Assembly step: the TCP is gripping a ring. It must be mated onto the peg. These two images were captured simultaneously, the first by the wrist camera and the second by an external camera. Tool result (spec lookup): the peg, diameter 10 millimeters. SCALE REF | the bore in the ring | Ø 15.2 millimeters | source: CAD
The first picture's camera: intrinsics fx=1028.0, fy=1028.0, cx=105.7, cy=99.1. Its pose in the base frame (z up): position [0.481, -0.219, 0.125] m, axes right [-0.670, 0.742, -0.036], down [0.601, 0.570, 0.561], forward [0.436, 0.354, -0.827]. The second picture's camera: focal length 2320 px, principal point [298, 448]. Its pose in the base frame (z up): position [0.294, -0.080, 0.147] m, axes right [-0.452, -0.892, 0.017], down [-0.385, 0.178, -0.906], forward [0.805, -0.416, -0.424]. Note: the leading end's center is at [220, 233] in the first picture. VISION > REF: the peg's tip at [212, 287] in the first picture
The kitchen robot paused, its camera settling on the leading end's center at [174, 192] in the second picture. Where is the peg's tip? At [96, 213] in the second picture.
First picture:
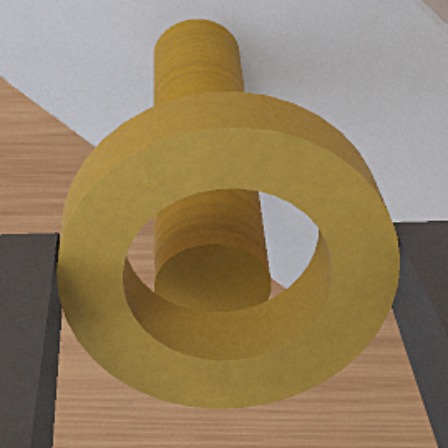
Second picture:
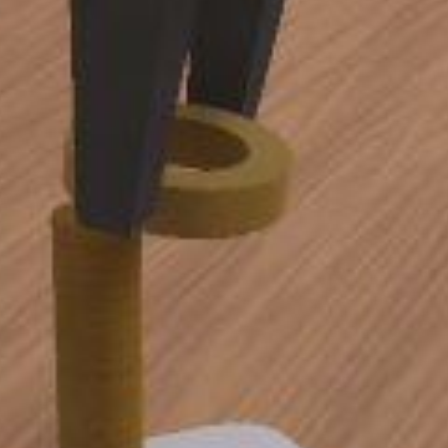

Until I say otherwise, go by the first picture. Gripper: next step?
Tilt the ring's rear end 2 degrees to the left and 8 degrees further from the camera, pivoting on its leading end. Move the ring 9 mm further from the camera. Then slide it straight on.
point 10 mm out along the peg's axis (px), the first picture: [218, 379]
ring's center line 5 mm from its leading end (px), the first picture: [226, 271]
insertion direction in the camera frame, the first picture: [0.04, -0.56, 0.83]
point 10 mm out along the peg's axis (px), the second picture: [94, 127]
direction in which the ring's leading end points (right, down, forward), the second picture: [-0.14, 0.87, 0.48]
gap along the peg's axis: 4 mm
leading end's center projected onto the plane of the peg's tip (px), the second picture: [174, 224]
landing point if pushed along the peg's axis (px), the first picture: [217, 202]
